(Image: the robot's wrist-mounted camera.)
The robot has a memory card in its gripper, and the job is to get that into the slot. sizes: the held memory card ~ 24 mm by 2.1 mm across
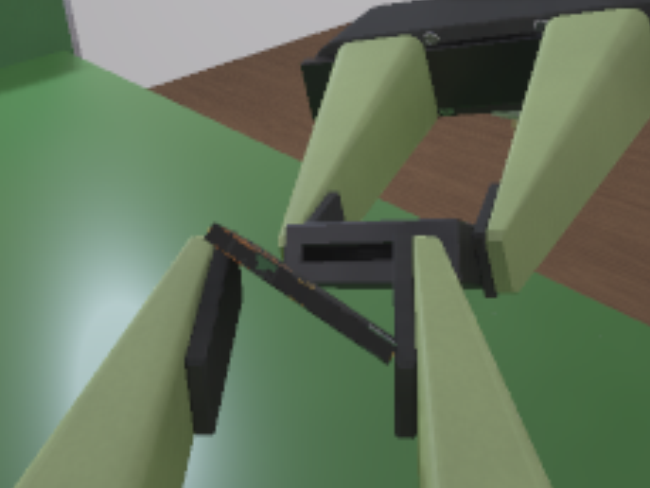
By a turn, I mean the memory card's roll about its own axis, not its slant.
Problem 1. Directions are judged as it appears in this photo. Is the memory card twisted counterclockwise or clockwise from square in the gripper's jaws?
clockwise

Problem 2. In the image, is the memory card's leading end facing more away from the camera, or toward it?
away
